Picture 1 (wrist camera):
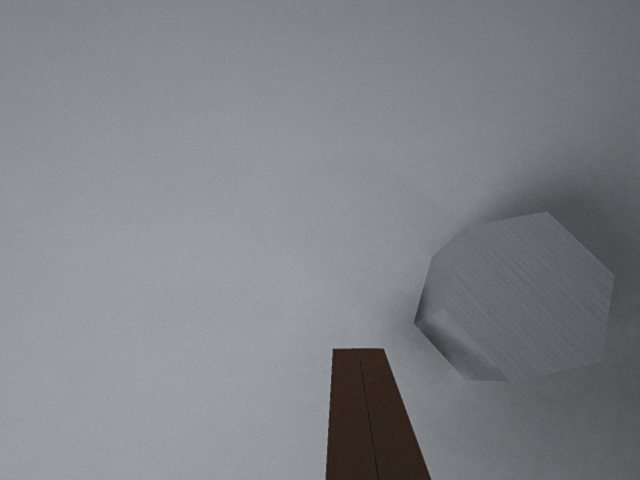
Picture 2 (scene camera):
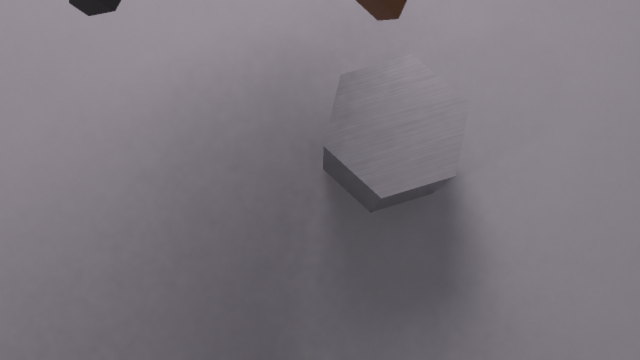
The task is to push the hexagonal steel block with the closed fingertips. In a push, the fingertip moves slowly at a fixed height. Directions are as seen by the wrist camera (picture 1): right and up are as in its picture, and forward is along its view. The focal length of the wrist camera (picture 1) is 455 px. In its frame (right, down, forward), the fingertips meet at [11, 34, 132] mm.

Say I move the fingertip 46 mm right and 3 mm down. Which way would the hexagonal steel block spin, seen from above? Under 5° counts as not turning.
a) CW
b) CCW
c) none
b

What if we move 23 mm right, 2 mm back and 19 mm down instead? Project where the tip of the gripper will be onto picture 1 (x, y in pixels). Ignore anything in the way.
[437, 428]

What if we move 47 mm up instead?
[356, 197]
